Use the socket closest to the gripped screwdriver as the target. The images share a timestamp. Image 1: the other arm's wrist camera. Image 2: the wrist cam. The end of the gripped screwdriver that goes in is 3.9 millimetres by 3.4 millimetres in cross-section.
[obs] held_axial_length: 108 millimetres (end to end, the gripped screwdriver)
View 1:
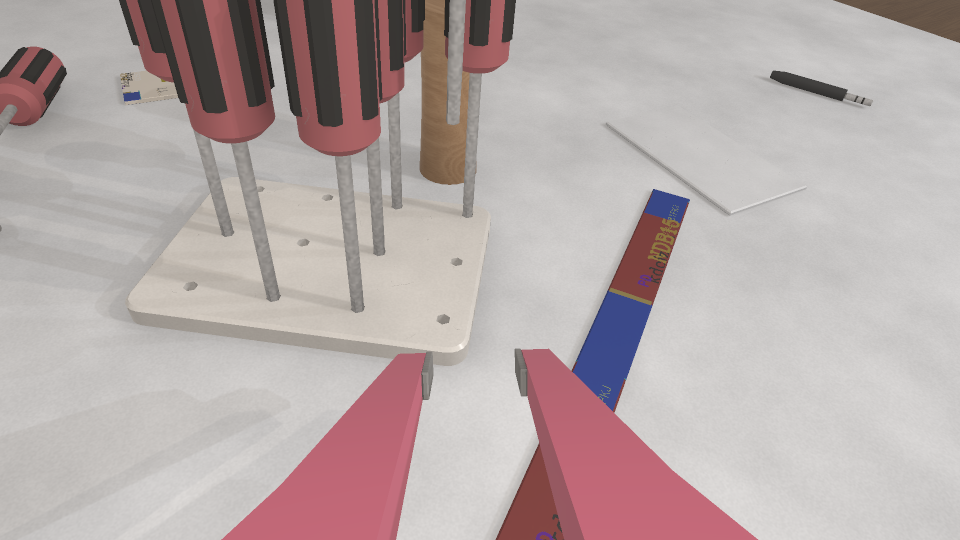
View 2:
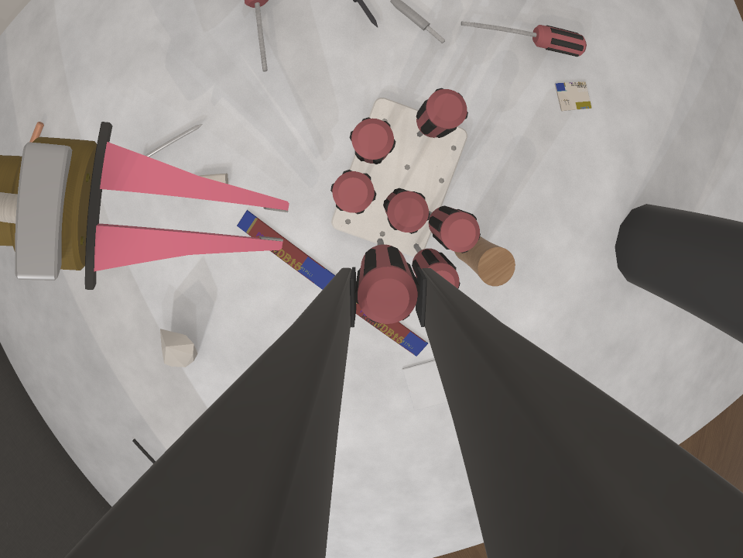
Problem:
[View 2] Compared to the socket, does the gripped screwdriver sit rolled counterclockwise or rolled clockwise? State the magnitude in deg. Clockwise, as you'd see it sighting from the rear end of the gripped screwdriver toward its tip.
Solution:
Can't tell exactly from this view: somewhere between 10.0 degrees counterclockwise and 41.0 degrees counterclockwise. A closer look or another angle would help.
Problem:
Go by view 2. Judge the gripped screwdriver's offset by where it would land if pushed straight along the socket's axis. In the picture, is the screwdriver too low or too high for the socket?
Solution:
It's too high in the picture.
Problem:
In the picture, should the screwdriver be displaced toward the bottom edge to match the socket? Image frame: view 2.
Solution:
Yes
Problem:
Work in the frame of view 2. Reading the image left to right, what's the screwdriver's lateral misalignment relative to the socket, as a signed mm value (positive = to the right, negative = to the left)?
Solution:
-3.0 mm
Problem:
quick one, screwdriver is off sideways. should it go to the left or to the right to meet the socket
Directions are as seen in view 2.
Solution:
to the right
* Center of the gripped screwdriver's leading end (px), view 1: (452, 122)
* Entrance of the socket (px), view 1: (456, 261)
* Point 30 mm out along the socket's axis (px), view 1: (460, 187)
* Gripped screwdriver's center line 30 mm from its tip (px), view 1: (457, 11)
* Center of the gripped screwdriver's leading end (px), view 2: (380, 240)
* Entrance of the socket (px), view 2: (382, 233)
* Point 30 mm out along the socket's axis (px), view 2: (383, 240)
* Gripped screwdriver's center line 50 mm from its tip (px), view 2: (382, 259)
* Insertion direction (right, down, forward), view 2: [0.00, -0.27, 0.96]
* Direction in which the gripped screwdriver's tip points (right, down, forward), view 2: [0.00, -0.27, 0.96]
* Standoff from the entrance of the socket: 54.0 mm
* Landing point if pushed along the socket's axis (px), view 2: (378, 229)
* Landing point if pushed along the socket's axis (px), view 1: (447, 268)
